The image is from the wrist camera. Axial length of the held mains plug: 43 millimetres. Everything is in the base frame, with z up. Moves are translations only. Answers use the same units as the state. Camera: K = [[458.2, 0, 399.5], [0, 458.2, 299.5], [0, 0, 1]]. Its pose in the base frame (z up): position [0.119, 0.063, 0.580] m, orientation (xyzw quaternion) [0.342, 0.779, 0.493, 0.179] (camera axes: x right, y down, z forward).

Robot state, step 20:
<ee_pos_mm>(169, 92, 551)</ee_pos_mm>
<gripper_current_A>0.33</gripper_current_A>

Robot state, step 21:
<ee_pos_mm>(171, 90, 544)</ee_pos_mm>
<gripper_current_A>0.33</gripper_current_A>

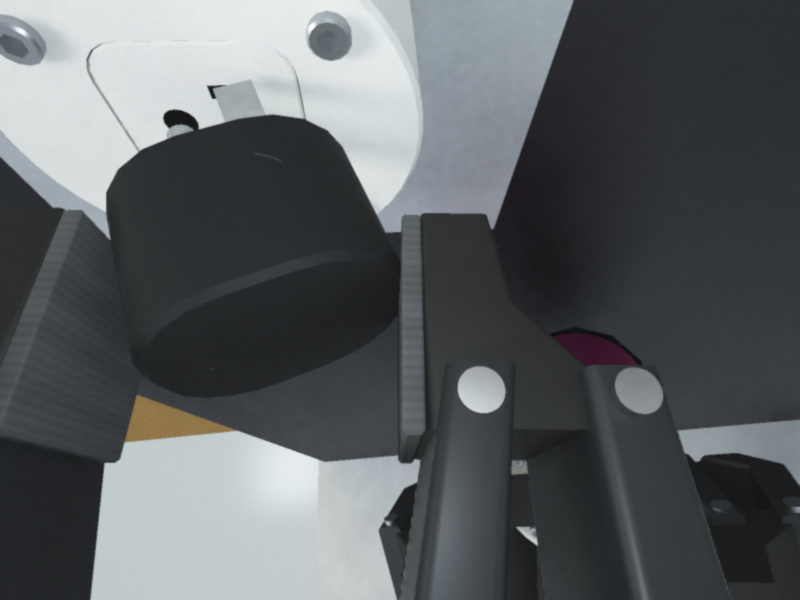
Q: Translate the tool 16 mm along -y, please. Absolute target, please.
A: (171, 74, 544)

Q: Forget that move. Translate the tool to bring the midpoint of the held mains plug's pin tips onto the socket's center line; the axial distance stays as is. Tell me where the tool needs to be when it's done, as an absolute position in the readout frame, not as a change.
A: (174, 91, 544)
